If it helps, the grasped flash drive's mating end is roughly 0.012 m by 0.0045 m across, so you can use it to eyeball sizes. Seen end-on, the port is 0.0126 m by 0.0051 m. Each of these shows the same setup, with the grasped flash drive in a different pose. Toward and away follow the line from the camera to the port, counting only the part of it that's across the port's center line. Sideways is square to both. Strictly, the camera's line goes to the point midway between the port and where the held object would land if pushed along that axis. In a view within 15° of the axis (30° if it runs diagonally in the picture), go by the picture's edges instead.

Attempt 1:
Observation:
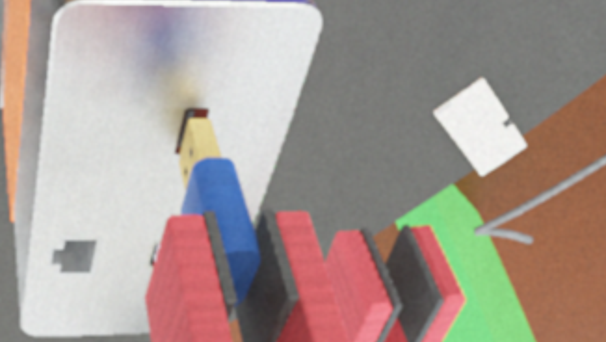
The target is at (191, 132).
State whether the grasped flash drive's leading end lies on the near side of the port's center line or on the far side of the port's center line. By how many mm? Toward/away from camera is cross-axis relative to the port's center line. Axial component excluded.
0.0 mm
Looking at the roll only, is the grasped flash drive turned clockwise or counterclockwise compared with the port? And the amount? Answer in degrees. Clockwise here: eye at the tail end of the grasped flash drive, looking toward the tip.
0 degrees
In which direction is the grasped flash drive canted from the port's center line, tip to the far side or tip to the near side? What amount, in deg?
0 degrees

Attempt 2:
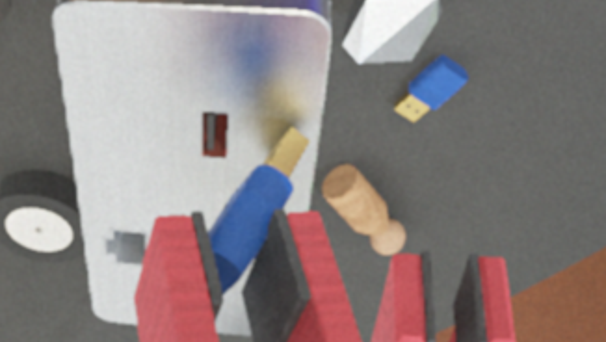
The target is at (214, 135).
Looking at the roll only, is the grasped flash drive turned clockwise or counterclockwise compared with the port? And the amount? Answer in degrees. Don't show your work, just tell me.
23 degrees clockwise
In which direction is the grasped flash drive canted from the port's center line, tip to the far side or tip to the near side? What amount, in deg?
1 degree to the near side

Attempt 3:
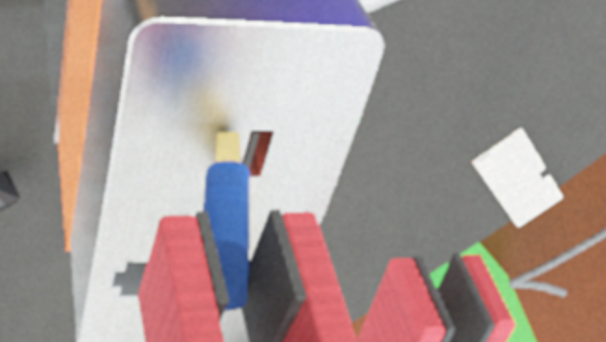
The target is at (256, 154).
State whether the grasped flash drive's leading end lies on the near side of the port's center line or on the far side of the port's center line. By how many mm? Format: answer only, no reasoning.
3.6 mm to the near side
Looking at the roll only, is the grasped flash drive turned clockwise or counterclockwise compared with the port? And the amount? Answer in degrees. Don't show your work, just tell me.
13 degrees counterclockwise
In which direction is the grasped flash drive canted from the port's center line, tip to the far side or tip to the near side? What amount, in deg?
9 degrees to the far side

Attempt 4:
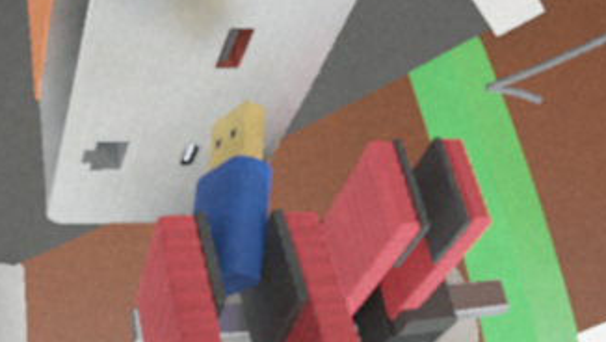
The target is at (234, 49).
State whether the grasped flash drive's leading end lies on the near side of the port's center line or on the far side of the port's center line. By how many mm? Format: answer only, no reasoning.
4.8 mm to the far side
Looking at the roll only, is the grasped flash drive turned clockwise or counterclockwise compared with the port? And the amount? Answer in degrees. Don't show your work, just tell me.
17 degrees clockwise
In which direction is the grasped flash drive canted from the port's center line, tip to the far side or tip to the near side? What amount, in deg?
1 degree to the near side

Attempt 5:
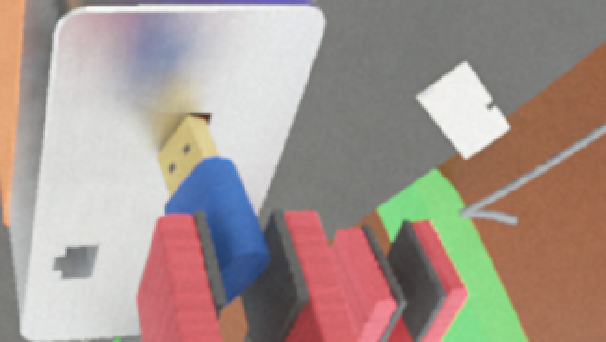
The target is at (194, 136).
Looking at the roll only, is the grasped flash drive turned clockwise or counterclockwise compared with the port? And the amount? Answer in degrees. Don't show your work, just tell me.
22 degrees clockwise
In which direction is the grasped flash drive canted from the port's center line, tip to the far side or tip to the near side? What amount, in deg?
2 degrees to the near side

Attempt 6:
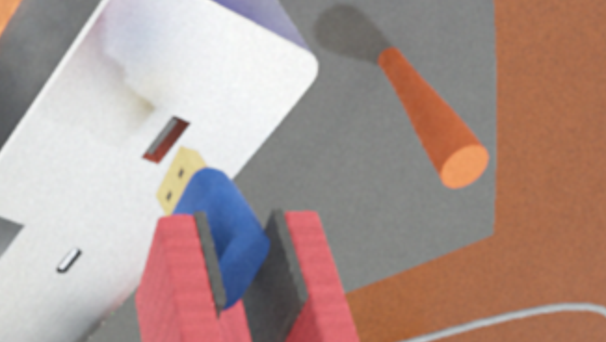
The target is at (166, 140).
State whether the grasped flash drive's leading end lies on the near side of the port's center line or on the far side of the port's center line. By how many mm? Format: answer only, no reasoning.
0.2 mm to the far side
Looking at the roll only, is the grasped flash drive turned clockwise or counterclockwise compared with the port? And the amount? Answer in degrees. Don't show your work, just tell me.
6 degrees counterclockwise
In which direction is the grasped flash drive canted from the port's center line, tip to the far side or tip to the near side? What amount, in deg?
8 degrees to the far side

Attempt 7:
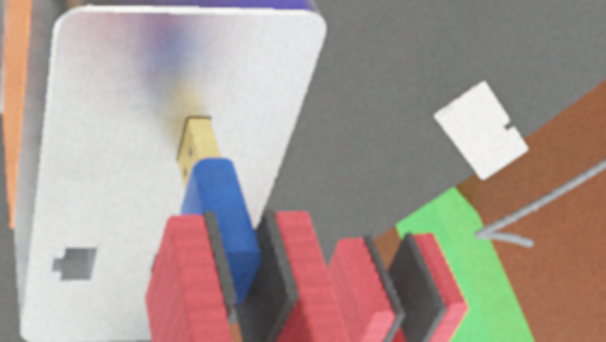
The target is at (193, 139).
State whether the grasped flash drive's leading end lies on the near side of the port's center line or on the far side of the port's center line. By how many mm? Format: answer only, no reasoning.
0.1 mm to the far side
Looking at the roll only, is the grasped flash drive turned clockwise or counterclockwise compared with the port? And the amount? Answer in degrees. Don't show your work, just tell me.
0 degrees
